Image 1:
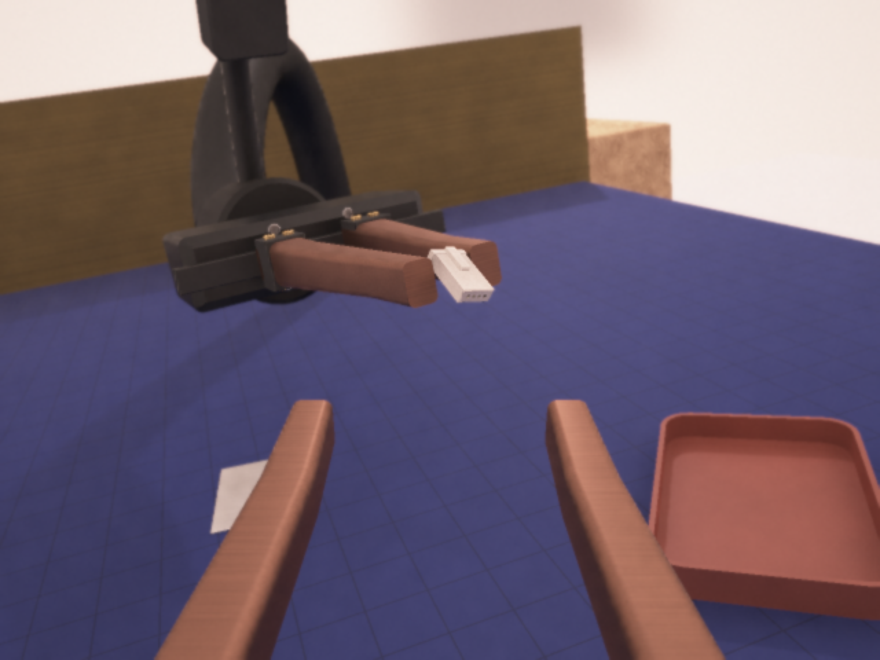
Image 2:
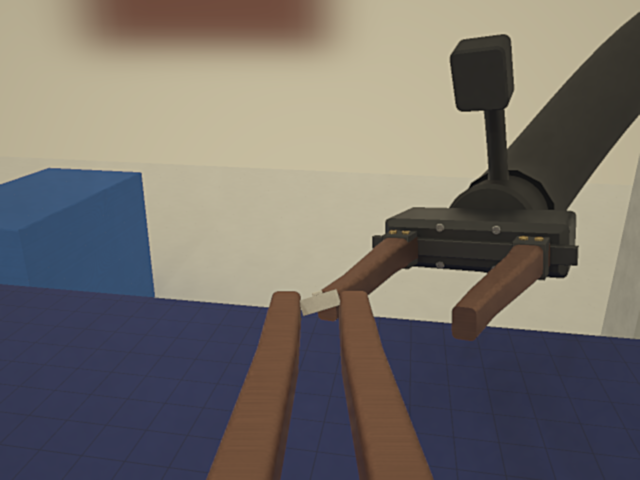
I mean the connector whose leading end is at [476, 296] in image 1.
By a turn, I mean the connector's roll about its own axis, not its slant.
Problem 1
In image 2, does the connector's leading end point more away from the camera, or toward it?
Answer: away
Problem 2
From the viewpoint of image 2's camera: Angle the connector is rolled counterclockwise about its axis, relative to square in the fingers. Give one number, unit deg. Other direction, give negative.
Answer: +17
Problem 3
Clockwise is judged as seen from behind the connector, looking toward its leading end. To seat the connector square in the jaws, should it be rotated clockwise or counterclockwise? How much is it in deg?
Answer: clockwise, 17°
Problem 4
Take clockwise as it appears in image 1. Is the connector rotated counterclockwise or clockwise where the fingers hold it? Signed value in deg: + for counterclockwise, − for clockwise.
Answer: -17
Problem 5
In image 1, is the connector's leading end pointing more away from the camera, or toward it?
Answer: toward
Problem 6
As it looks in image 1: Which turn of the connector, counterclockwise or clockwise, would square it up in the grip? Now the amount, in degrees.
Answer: counterclockwise, 17°
